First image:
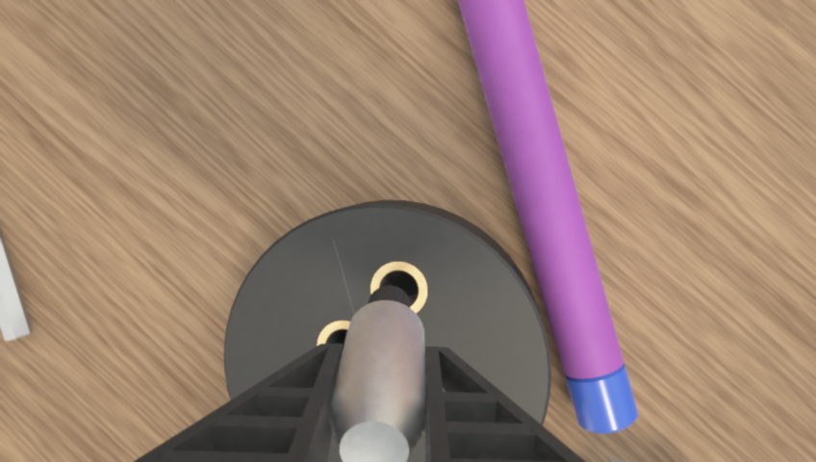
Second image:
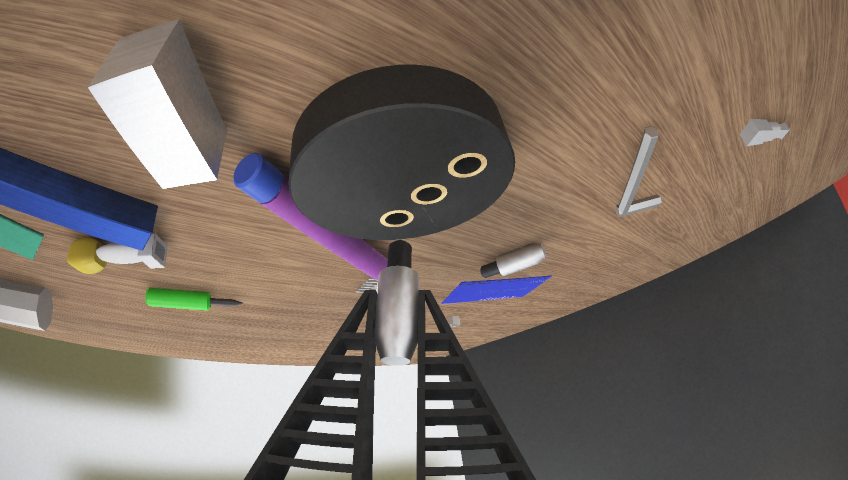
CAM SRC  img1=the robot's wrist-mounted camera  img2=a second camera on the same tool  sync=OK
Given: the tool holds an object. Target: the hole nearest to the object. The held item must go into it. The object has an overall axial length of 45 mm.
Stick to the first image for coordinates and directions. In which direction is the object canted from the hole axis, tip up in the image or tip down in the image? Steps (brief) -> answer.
Tip at (389, 302)
30 mm back along its center line: (381, 384)
If it were straight, that would be at (354, 347)
The difference has a component of 38.3 px down in the image
At about 6.15 px/mm, that's 38.3 / 6.15 = 6.2 mm
Its tail end leans asin(6.2 / 30) = 12° that way, so its tip points up in the image
Answer: Up
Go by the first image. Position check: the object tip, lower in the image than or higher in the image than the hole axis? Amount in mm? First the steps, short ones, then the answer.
Tip at (389, 302), hole at (398, 289)
Gap along the axis ≈ 11.3 mm
Pushed straight in, it lands at (398, 290)
Its miss has a component of 0.4 px down in the image
Scale that way ≈ 4.31 px/mm
Offset = 0.4 / 4.31 = 0.1 mm
Answer: 0.1 mm lower
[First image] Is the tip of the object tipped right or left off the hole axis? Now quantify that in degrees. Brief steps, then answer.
Tip at (389, 302)
30 mm back along its center line: (381, 384)
If it were straight, that would be at (354, 347)
The difference has a component of 24.7 px right
At about 6.23 px/mm, that's 24.7 / 6.23 = 4.0 mm
Its tail end leans asin(4.0 / 30) = 8° that way, so its tip points left
Answer: 8° left
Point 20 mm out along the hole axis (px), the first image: (381, 312)
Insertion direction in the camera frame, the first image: [0.15, -0.11, 0.98]
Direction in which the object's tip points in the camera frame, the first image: [0.01, -0.32, 0.95]
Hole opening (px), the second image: (396, 218)
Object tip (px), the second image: (400, 244)
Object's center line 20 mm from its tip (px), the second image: (398, 291)
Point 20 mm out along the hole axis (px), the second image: (402, 266)
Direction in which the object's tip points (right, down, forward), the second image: [0.00, -0.79, 0.61]
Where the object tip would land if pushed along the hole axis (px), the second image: (397, 218)
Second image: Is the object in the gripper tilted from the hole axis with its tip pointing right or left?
Right
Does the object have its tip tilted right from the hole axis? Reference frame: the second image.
Yes
